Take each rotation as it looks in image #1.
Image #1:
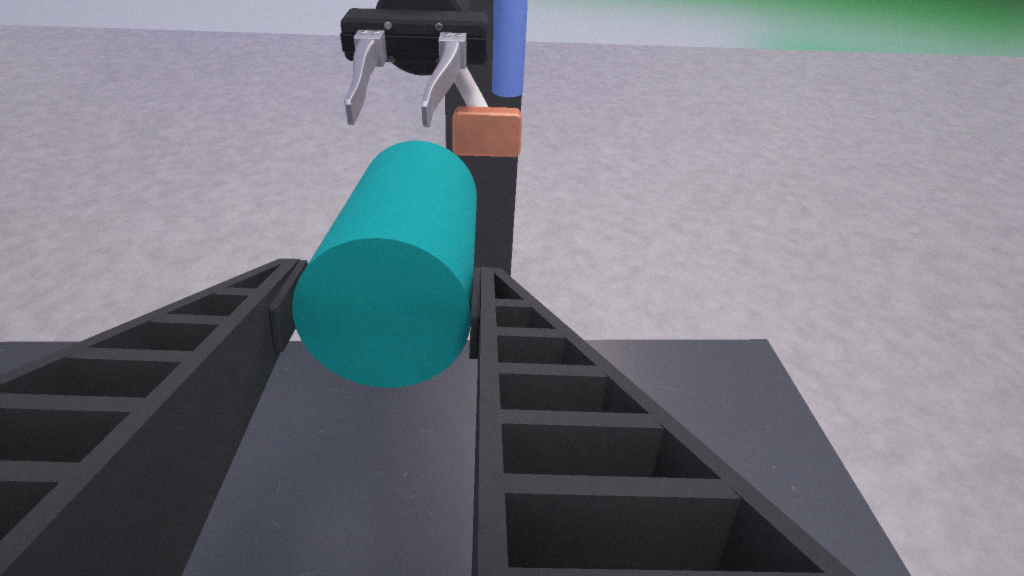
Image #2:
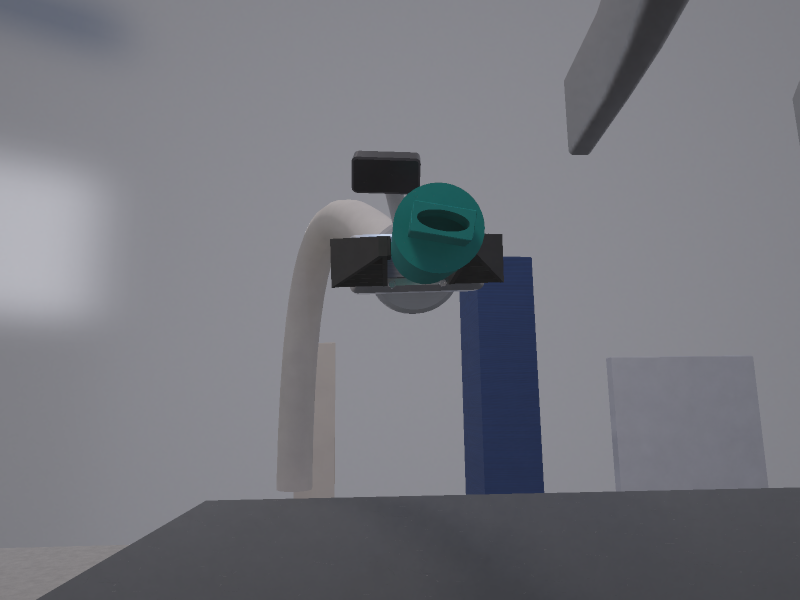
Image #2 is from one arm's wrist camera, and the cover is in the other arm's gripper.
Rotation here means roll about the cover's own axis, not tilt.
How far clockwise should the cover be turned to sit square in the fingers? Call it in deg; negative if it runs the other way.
11
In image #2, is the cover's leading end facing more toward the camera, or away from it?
Toward
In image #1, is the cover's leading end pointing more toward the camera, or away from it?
Away
